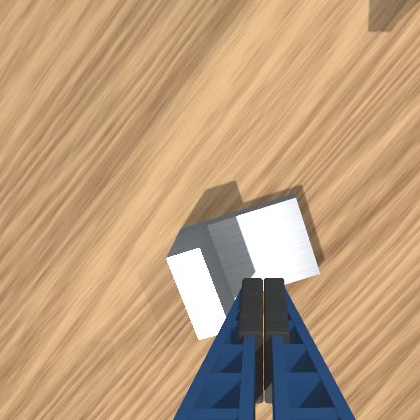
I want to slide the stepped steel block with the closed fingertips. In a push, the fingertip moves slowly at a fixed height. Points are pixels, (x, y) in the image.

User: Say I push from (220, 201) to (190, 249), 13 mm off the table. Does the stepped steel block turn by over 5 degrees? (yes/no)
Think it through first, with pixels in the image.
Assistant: In the image, it goes mostly down.
The center of mass is at (228, 264).
The push's line passes left of the center of mass.
Pushing down, left of the center of mass, turns it counterclockwise.
Answer: yes
